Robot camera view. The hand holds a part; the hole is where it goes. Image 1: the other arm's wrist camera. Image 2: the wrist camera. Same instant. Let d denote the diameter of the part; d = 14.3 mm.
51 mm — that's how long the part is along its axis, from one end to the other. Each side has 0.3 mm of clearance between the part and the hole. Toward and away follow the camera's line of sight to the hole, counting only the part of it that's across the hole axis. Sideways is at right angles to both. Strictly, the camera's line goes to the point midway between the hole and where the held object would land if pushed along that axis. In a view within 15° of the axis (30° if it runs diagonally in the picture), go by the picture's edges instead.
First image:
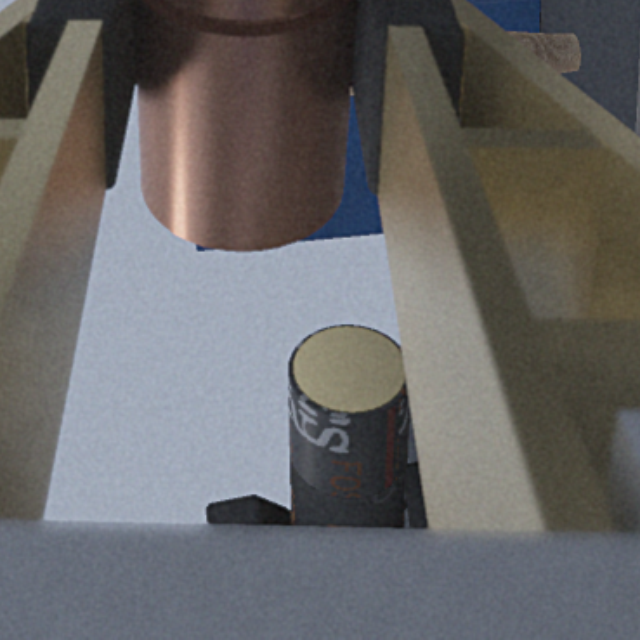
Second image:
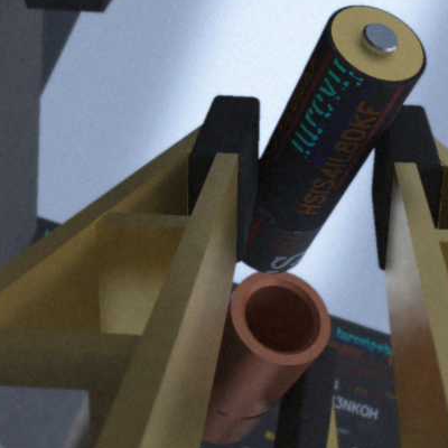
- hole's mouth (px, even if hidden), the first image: [242, 179]
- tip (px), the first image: [349, 367]
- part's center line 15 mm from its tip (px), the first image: [348, 454]
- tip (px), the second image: [266, 238]
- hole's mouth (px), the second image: [281, 315]
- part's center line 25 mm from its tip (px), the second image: [313, 154]
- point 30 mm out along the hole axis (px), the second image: [341, 236]
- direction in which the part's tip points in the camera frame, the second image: [-0.33, 0.58, 0.74]
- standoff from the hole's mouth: 26.5 mm
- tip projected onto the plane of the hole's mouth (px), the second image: [220, 310]
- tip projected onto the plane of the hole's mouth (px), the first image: [365, 196]
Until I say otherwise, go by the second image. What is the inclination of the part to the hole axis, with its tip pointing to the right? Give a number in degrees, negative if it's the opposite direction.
1
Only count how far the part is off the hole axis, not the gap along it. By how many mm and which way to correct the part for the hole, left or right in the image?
10.6 mm right
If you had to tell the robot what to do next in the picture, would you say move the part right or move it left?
I'd say move it right.
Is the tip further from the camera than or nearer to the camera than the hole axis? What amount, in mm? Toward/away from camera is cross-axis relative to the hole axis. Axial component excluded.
7.4 mm nearer
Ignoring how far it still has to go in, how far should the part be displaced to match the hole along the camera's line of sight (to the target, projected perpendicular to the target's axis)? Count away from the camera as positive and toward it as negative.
+7.4 mm
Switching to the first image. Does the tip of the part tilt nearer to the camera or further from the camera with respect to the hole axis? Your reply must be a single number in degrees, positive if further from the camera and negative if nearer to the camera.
2
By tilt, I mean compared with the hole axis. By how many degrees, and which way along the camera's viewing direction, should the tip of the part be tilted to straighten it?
2° toward the camera
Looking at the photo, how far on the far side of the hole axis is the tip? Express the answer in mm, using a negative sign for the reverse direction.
-1.5
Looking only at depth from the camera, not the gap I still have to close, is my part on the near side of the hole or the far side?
It's on the near side.
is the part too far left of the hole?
no
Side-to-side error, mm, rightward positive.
12.9 mm
